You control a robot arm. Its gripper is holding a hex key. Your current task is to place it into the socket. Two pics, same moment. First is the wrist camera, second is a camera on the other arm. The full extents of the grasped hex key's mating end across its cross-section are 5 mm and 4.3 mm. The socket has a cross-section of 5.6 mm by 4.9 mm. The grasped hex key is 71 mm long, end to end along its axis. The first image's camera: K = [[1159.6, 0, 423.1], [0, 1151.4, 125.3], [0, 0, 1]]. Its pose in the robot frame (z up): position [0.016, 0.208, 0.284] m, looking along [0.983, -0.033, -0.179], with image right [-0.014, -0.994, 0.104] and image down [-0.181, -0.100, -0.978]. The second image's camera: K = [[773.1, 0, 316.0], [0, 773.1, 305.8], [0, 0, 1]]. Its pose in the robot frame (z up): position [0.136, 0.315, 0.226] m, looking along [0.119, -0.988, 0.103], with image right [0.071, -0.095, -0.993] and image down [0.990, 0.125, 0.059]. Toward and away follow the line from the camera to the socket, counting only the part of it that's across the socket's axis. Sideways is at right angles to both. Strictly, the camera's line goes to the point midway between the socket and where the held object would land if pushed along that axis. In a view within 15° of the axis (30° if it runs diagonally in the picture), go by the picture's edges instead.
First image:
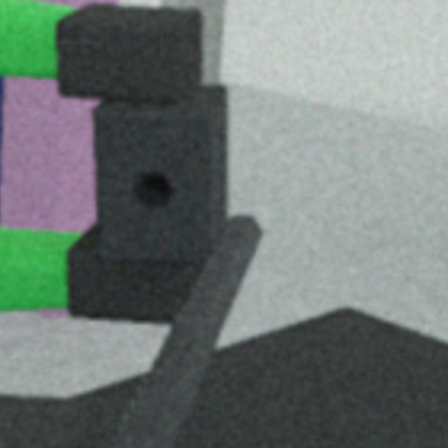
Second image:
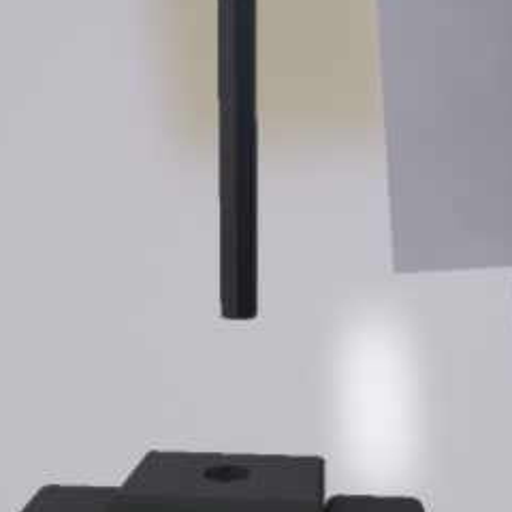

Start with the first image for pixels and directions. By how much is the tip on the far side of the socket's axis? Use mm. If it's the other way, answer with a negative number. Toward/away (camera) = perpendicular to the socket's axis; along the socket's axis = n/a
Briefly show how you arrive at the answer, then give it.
The first image: tip at (243, 230), socket at (152, 190)
The second image: tip at (239, 317), socket at (226, 473)
Let g be the gap along the axis, d the offset away from the first image's camera, and s the offset to the right in the first image
s ≈ 12.1 mm
In the first image it looks -1.7 mm out along the axis: 0.39 g + 0.92 d - 0.09 s = -1.7
In the second image it looks 18.5 mm out along the axis: 0.94 g - 0.19 d + 0.27 s = 18.5
Solving: g = 14.8 mm, d = -6.9 mm
So: -6.9
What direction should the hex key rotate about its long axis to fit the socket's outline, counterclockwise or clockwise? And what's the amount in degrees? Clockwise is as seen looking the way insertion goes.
0°
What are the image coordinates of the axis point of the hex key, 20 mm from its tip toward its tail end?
(210, 298)
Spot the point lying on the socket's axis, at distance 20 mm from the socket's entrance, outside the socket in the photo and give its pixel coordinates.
(113, 248)
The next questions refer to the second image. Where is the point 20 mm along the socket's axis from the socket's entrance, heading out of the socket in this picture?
(228, 286)
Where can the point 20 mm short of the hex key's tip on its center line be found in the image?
(238, 150)
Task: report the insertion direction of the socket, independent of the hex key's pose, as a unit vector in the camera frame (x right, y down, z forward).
[-0.02, 0.99, 0.13]
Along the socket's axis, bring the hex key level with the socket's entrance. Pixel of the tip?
(238, 434)
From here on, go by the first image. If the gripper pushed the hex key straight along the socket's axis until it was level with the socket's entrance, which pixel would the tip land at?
(259, 190)
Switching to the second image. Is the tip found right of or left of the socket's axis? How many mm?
right, 1.3 mm
